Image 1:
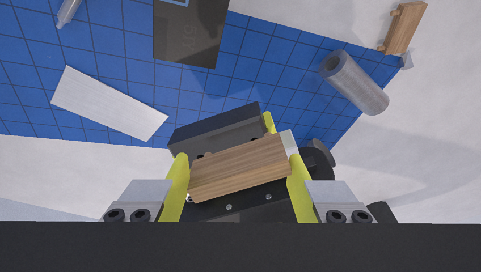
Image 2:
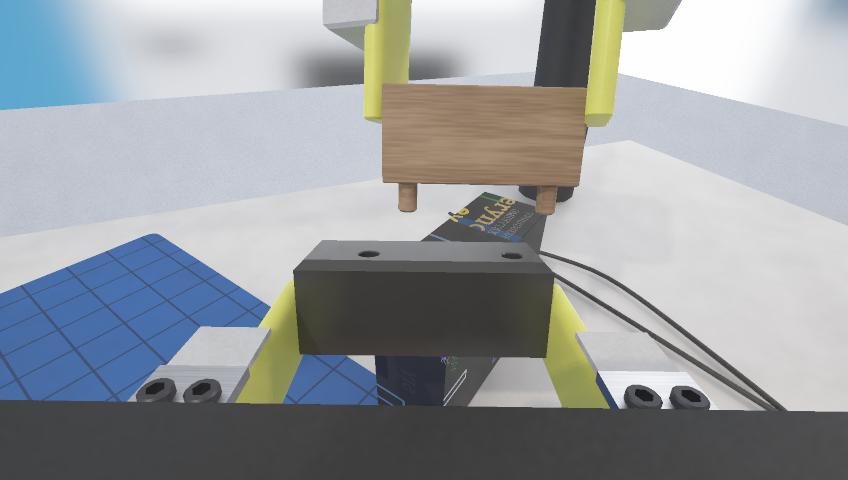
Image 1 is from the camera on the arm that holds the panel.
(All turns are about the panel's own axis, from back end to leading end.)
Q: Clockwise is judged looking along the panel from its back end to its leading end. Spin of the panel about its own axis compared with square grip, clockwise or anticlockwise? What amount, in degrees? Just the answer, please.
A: anticlockwise, 21.2°
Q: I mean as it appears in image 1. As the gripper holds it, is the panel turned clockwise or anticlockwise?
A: anticlockwise
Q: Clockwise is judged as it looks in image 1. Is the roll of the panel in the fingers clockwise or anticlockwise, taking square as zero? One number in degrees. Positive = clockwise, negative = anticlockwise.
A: -21.2
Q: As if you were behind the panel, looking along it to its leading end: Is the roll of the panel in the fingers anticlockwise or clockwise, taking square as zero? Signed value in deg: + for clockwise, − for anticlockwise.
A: -21.2
